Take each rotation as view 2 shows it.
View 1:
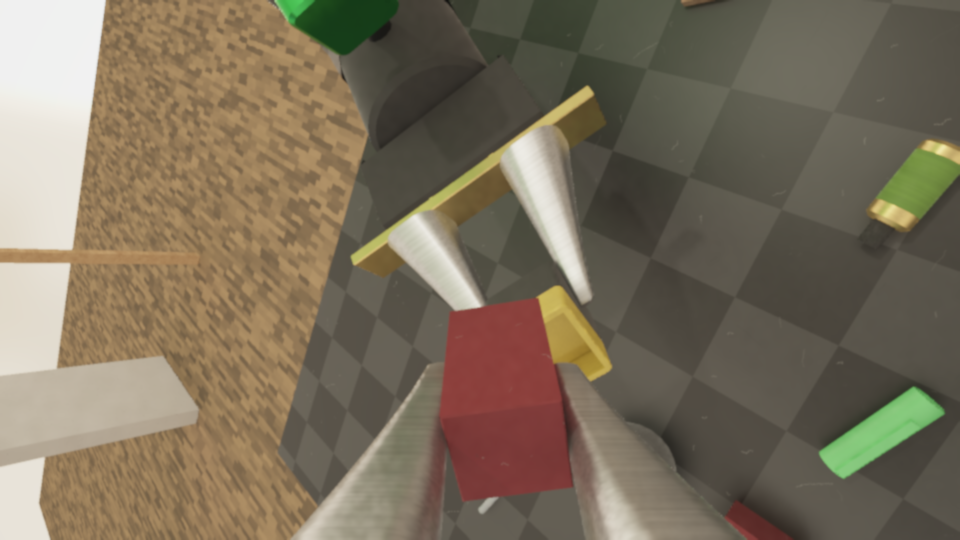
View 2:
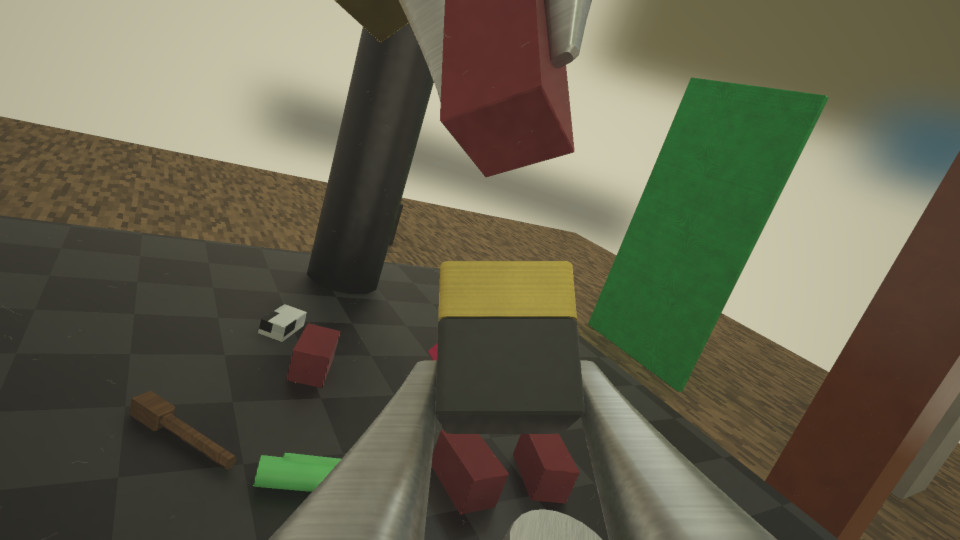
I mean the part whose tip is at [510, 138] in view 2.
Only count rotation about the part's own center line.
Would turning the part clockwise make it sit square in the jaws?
No
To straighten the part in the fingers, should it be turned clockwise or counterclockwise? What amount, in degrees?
10° counterclockwise
